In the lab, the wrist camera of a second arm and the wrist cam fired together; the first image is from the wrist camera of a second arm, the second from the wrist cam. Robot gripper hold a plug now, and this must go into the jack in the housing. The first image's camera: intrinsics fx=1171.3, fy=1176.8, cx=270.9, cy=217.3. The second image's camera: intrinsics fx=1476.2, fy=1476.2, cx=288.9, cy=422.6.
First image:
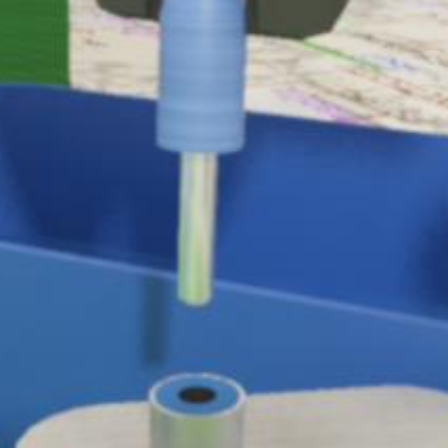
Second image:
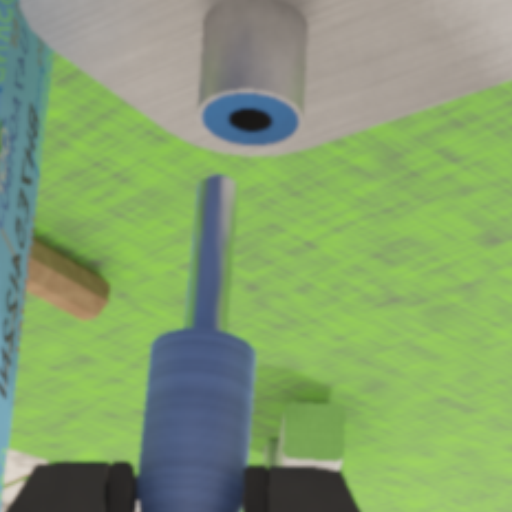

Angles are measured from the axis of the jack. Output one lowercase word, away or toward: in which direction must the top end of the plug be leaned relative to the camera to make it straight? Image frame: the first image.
toward
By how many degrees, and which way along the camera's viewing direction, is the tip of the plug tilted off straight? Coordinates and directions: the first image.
3° toward the camera
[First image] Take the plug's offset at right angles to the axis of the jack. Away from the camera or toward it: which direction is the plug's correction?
Toward the camera.
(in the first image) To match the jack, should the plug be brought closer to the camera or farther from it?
Closer
